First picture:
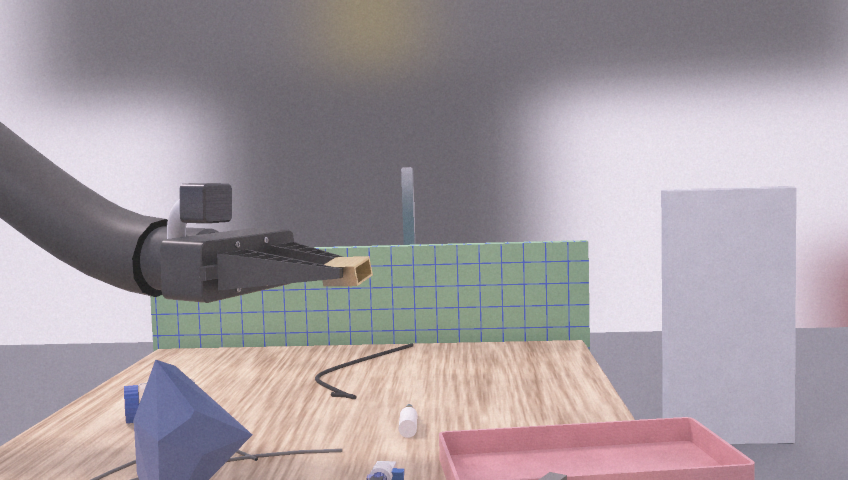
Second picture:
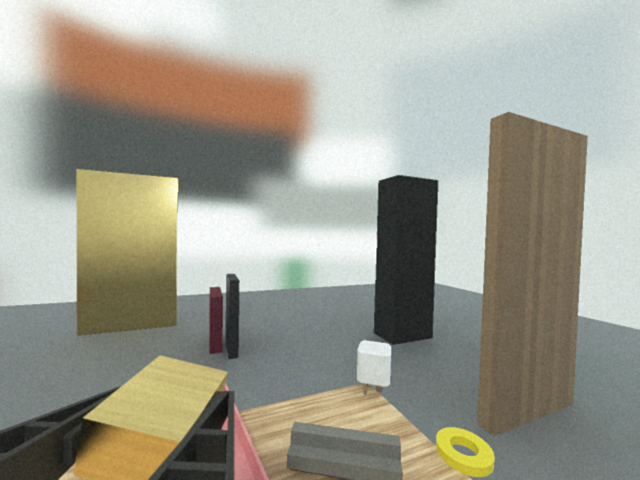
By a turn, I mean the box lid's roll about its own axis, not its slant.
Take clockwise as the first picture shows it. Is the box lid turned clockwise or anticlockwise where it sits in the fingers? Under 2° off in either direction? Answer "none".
Anticlockwise
